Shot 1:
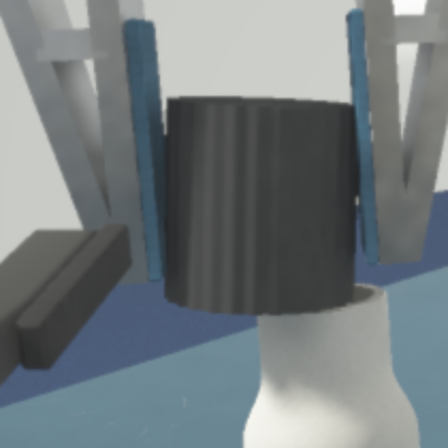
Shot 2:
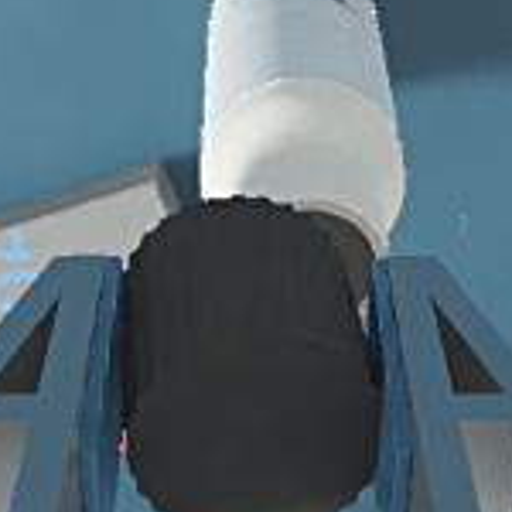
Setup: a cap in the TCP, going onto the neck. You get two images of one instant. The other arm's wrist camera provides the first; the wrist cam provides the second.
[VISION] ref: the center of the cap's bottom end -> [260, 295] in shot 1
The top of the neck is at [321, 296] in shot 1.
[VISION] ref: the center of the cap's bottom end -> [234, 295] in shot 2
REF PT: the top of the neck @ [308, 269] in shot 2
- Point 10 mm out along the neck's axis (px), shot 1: [316, 220]
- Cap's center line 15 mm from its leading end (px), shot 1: [263, 178]
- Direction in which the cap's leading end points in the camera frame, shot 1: [-0.05, 0.99, 0.13]
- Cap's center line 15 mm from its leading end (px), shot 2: [248, 379]
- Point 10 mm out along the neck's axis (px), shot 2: [312, 322]
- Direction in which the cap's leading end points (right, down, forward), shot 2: [-0.13, -0.52, 0.85]
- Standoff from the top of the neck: 1.3 mm
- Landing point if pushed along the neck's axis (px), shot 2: [234, 289]
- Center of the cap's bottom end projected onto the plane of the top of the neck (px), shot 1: [261, 305]
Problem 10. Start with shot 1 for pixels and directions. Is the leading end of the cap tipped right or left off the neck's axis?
Left
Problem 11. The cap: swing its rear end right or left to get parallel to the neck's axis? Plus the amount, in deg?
6 deg left
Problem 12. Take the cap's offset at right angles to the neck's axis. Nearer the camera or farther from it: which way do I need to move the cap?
Farther from it.
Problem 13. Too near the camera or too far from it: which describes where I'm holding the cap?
Too near the camera.
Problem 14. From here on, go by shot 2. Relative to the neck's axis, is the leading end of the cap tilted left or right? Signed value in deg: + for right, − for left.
-6
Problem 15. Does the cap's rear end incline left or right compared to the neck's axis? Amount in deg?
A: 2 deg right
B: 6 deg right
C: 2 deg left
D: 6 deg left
B
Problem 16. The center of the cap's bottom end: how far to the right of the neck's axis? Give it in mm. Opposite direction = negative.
-7.8
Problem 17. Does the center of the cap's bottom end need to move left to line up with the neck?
No
